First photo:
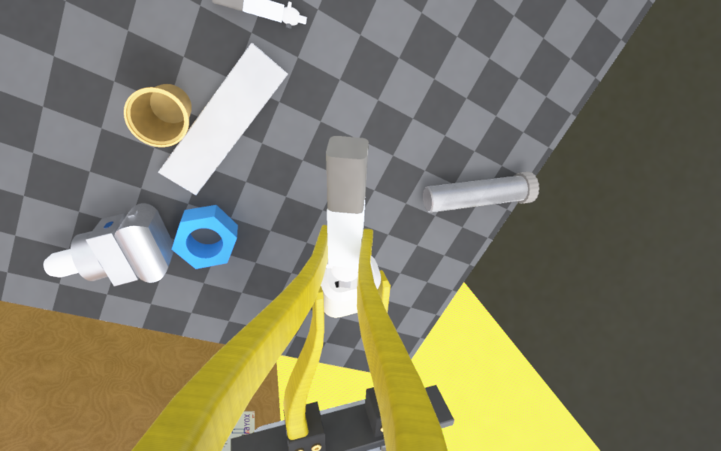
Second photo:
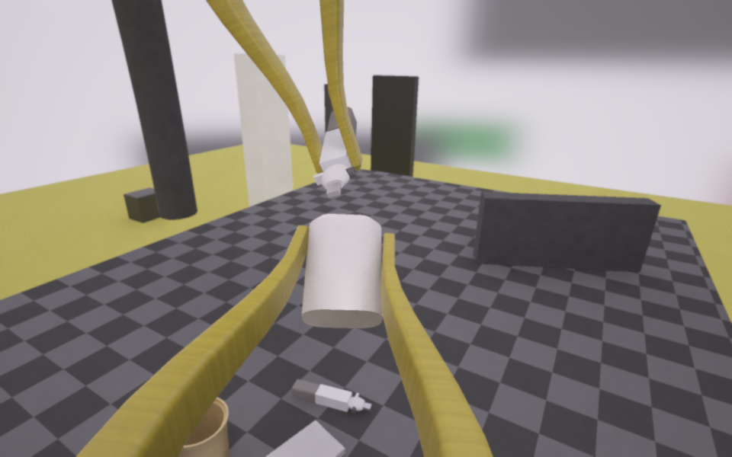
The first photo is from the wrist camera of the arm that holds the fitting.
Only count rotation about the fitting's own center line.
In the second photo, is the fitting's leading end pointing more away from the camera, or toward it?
Toward
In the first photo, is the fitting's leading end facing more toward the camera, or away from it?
Away
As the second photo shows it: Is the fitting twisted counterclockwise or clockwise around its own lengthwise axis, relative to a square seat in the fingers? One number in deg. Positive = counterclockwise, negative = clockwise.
0
